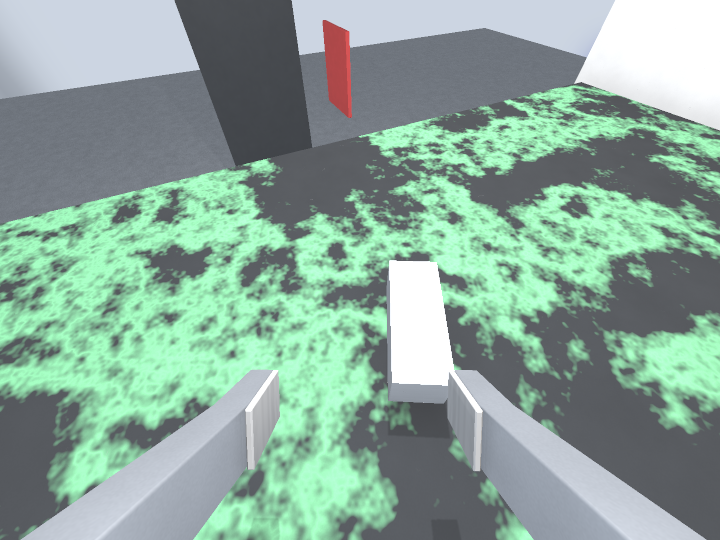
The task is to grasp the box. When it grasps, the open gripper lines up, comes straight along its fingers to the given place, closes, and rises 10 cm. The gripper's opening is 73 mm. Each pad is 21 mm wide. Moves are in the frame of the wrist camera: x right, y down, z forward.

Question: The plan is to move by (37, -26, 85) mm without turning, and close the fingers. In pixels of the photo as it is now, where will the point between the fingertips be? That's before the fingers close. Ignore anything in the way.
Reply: (413, 307)

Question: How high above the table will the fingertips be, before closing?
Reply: 24 mm

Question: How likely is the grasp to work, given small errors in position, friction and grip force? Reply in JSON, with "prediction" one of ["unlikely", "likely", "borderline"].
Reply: {"prediction": "likely"}

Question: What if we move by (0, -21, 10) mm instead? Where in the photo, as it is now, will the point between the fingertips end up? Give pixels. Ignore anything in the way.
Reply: (363, 340)

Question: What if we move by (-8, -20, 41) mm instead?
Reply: (348, 327)
